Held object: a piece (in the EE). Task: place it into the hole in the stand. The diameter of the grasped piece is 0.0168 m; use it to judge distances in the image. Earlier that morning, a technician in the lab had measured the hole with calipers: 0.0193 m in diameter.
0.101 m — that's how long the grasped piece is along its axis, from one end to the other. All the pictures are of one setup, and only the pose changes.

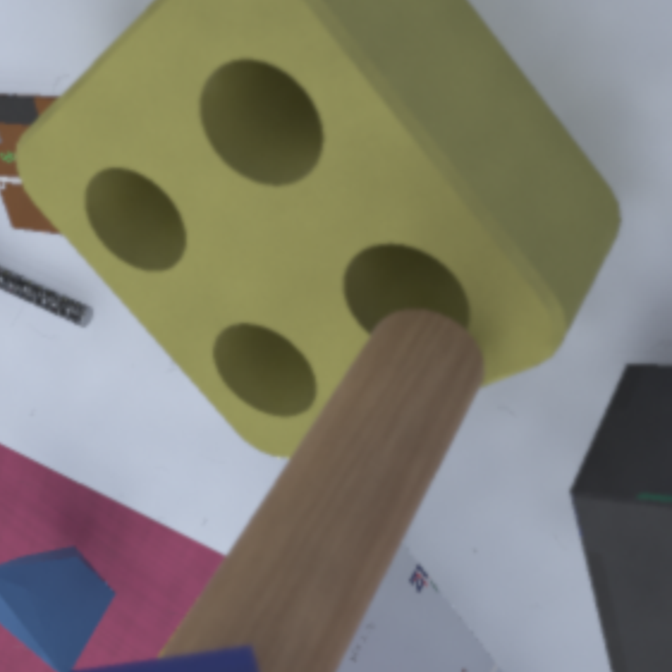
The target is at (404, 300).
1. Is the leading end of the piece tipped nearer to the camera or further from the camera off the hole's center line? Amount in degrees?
4° further
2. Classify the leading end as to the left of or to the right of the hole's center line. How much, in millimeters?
7 mm right
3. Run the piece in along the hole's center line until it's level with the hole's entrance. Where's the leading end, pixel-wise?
(436, 342)
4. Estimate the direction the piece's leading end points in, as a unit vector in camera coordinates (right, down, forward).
[0.47, -0.56, 0.68]

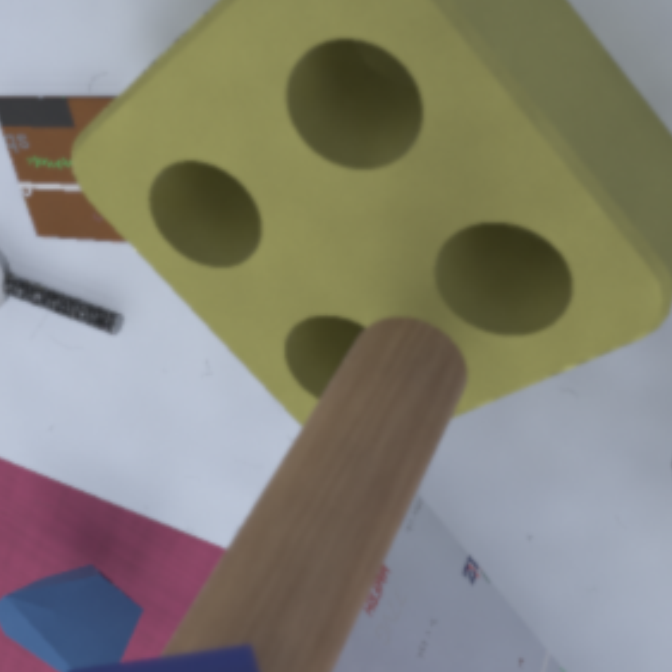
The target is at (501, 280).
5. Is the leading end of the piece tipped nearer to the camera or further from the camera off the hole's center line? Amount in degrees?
4° further
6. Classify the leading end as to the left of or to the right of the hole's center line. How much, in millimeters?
7 mm left
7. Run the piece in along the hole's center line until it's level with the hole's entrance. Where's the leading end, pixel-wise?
(429, 326)
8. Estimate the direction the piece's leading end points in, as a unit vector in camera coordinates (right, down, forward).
[0.44, -0.55, 0.71]

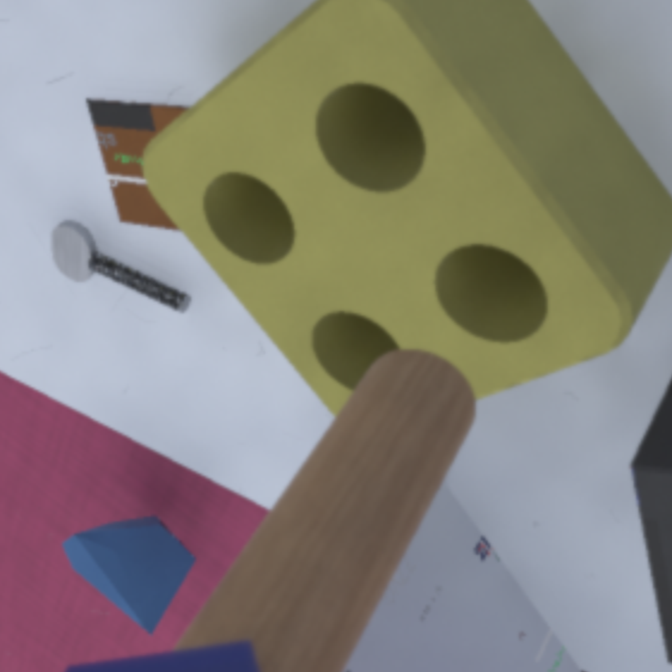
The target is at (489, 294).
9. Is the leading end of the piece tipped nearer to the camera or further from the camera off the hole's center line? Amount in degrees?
10° further
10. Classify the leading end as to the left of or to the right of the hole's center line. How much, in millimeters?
0 mm
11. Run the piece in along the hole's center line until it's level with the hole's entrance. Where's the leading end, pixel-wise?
(497, 285)
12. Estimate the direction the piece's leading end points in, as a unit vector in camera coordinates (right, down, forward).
[0.47, -0.49, 0.74]

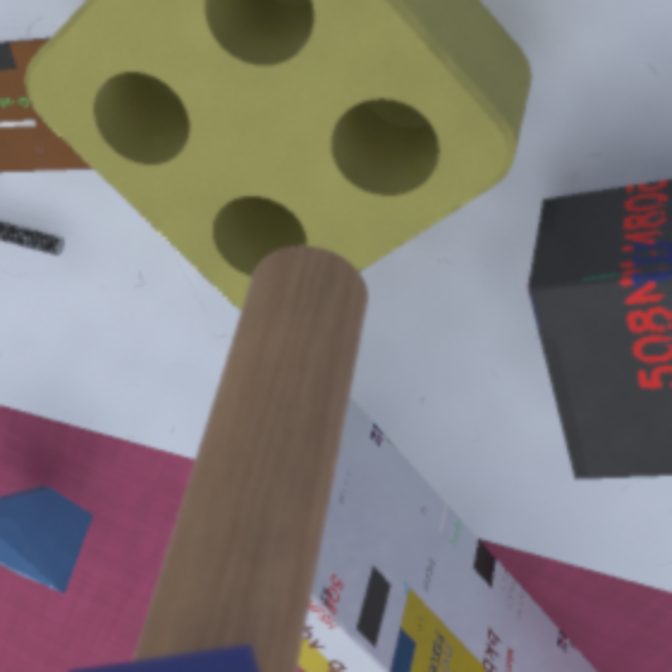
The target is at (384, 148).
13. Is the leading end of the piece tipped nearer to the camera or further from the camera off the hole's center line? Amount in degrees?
2° nearer
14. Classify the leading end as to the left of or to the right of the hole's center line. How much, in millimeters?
3 mm left
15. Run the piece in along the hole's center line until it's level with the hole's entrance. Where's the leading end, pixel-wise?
(378, 122)
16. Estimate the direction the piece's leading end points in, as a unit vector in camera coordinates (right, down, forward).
[0.24, -0.68, 0.69]

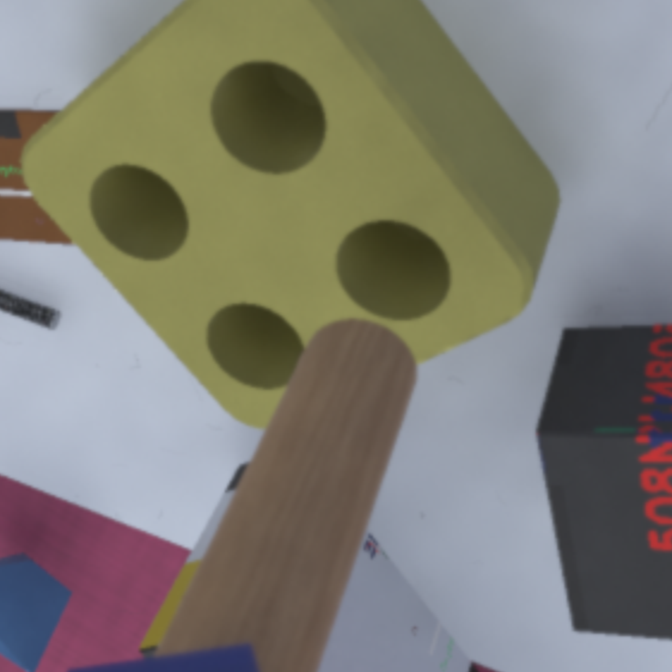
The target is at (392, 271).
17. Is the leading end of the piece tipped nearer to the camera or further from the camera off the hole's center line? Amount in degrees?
4° further
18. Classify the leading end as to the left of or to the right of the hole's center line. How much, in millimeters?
2 mm right
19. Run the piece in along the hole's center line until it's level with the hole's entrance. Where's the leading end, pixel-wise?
(404, 273)
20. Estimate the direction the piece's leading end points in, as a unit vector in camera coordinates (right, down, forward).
[0.35, -0.55, 0.76]

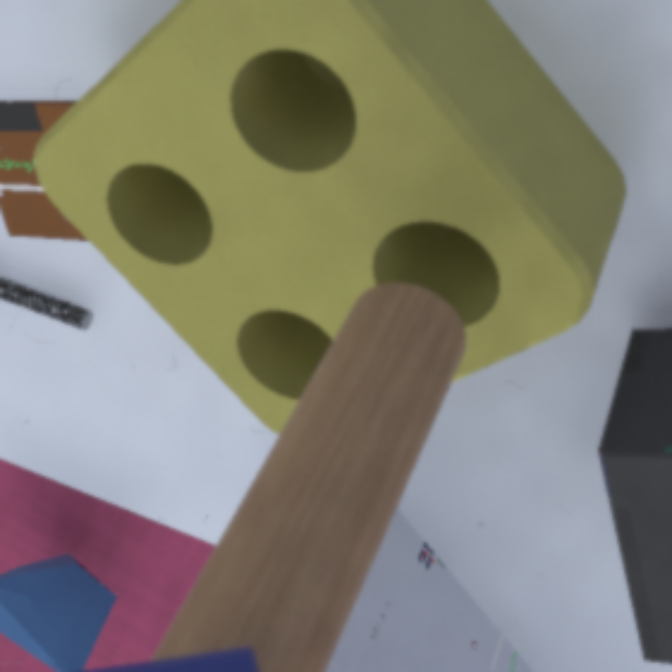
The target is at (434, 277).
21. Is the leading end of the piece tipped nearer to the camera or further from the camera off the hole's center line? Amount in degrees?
0°
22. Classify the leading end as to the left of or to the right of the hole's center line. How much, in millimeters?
0 mm
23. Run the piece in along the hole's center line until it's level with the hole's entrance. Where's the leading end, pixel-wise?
(434, 277)
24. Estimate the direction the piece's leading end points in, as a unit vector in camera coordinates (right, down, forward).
[0.43, -0.61, 0.67]

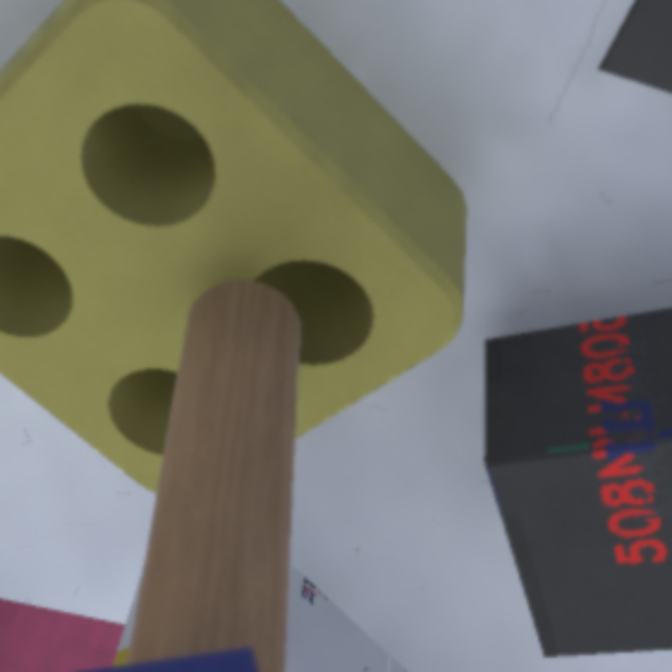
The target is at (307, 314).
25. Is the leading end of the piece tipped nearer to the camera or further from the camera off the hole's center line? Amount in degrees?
2° further
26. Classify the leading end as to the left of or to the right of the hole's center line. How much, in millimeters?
9 mm left
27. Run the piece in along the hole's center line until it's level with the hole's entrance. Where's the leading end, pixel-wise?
(245, 314)
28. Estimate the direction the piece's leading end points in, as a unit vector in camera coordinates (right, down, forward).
[0.11, -0.62, 0.78]
